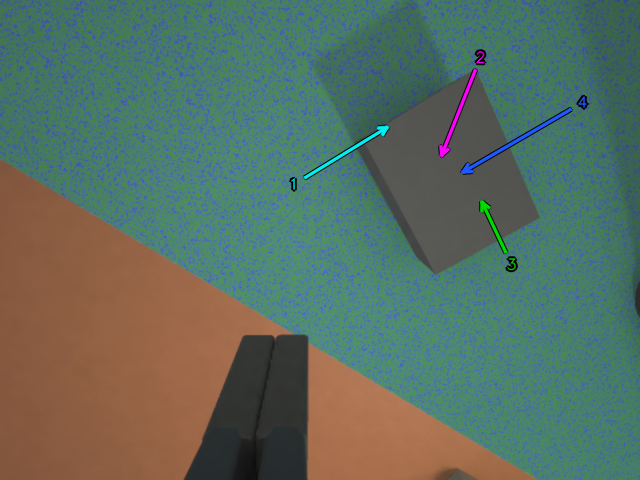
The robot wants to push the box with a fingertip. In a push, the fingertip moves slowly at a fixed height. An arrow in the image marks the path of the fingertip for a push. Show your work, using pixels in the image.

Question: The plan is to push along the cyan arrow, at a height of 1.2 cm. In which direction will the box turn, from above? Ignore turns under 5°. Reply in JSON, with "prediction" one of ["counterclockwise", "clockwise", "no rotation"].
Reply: Center of mass: [441, 177]
Path: [305, 177] to [387, 127]
Looking along the push, its line passes 5.4 cm left of the center of mass.
Pushing on the left turns it clockwise.
Answer: {"prediction": "clockwise"}
